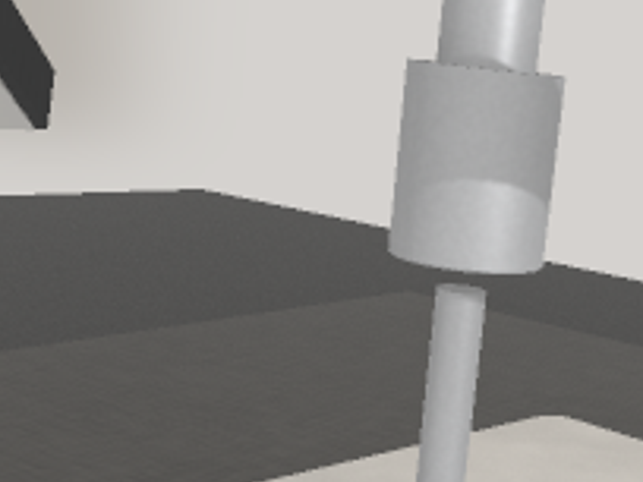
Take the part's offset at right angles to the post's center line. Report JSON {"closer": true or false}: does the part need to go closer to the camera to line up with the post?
{"closer": false}
